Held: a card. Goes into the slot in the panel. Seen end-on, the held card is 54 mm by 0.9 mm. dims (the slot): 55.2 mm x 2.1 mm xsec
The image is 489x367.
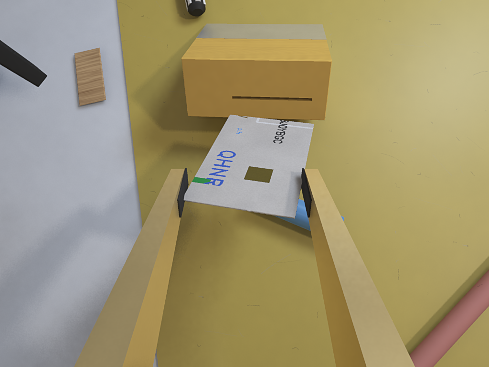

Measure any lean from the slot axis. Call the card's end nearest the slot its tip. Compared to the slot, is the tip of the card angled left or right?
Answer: Right.

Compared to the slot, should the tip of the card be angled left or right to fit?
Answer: Left.

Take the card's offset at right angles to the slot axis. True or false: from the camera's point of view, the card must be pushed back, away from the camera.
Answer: False

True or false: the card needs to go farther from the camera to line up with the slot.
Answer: False

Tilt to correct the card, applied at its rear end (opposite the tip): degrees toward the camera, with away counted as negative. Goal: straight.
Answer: 3°

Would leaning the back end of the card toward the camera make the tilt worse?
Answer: No

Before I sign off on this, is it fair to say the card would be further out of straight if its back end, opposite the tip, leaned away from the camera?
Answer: Yes
